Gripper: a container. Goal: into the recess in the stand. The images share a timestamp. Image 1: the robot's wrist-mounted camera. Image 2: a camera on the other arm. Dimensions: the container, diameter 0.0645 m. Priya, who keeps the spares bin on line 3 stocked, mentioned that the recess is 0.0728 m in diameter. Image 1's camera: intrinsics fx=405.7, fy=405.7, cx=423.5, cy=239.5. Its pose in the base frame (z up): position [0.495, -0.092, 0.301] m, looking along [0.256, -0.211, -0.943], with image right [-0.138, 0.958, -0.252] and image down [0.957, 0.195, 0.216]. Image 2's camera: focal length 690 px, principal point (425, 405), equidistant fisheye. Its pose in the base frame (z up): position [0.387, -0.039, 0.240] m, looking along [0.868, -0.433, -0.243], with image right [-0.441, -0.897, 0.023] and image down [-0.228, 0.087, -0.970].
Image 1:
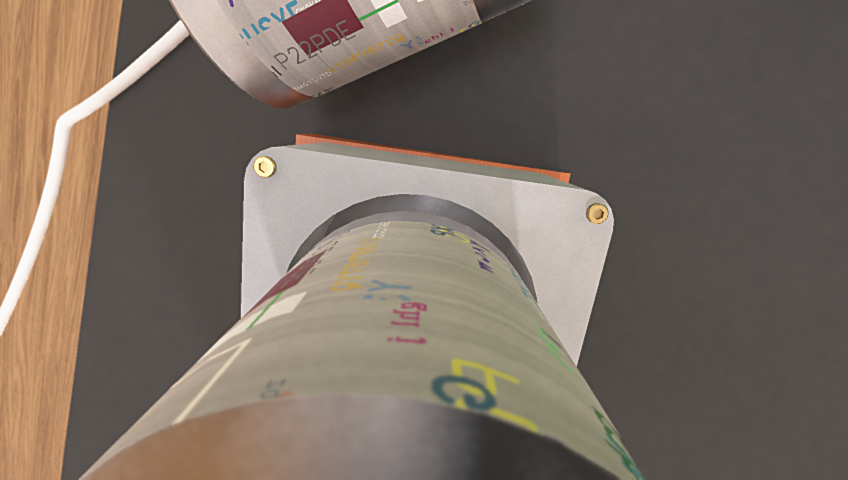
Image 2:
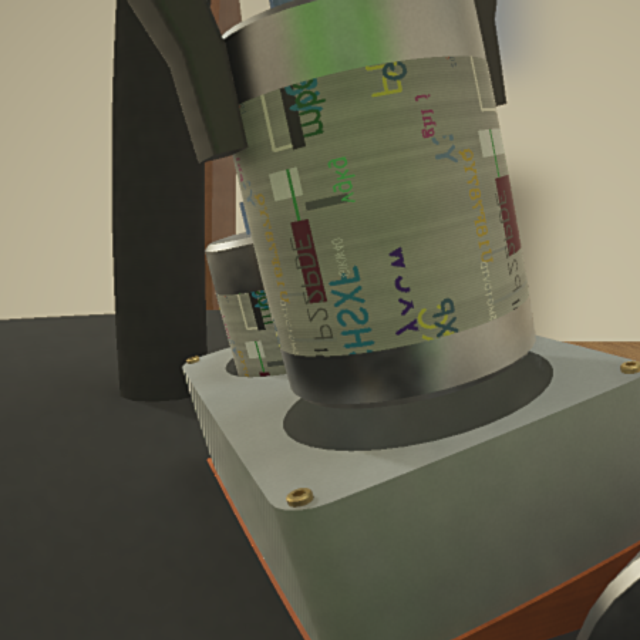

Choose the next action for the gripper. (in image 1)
It's lined up and straight, so push it straight in.
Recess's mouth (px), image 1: (408, 322)
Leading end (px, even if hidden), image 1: (406, 330)
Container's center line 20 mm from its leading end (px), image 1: (401, 375)
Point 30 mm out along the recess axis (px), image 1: (401, 387)
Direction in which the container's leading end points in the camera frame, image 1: [0.01, -0.26, 0.97]
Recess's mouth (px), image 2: (416, 390)
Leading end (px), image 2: (413, 362)
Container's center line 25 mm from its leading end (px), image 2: (393, 269)
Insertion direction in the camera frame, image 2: [0.19, 0.92, 0.34]
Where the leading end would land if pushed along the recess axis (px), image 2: (419, 391)
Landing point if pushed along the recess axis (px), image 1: (408, 317)

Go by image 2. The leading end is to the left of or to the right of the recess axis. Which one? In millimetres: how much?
1 mm right
